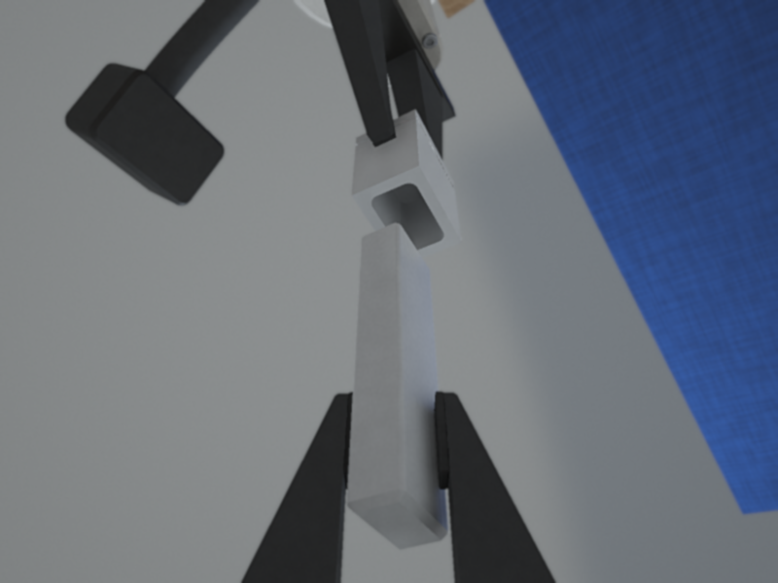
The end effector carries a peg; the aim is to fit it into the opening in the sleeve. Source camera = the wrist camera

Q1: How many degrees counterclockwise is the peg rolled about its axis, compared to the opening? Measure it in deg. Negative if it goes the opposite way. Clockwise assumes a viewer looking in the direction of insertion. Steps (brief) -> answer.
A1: Across its tip, its midline runs from (382, 258) to (410, 246)
Matched to the opening, that would run from (382, 257) to (410, 246)
So it's rolled about 1° counterclockwise
Answer: 1
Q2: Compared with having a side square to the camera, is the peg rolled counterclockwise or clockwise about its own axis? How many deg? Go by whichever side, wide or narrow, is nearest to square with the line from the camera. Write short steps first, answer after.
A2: Across its tip, its midline runs from (382, 258) to (410, 246)
Square to the camera, that would run from (380, 252) to (412, 252)
So it's rolled about 27° counterclockwise
Answer: counterclockwise, 27 deg
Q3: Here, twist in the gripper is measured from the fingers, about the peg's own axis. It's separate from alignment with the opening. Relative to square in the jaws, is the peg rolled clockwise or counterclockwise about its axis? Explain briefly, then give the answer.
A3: Across its tip, its midline runs from (382, 258) to (410, 246)
Square in the fingers, that would run from (380, 252) to (412, 252)
So it's rolled about 27° counterclockwise
Answer: counterclockwise
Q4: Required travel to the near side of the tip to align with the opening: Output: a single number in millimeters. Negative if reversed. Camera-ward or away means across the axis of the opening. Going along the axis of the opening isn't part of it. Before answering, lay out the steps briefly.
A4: Tip at (396, 252), opening at (408, 219)
Gap along the axis ≈ 7.5 mm
Pushed straight in, it lands at (396, 230)
Its miss has a component of 10.3 px to the far side
Scale that way ≈ 3.66 px/mm
Offset = 10.3 / 3.66 = 2.8 mm
Answer: 2.8
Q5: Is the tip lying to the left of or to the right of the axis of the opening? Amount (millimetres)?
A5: left, 2.8 mm
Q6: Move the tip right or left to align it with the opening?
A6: right
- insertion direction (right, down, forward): [0.00, -0.69, 0.72]
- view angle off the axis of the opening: 37 deg
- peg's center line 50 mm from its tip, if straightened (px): (398, 467)
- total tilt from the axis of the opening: 0 deg
